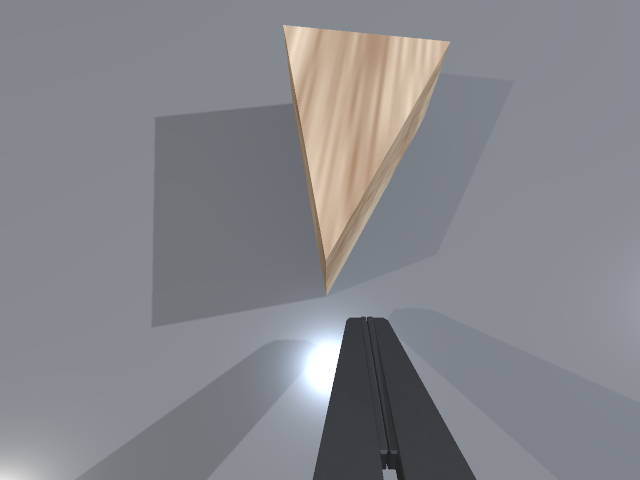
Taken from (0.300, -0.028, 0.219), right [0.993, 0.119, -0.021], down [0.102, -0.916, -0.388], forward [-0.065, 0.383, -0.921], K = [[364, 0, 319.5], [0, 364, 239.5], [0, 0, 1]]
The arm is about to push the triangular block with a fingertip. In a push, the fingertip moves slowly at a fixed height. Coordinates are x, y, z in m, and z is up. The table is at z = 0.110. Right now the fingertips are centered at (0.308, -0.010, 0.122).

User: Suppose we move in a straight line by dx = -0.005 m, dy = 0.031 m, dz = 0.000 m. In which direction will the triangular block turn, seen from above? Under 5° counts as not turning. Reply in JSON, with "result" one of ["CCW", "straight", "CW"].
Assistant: {"result": "CW"}

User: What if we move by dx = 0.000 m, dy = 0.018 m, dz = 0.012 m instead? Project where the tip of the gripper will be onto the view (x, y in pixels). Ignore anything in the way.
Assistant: (375, 243)
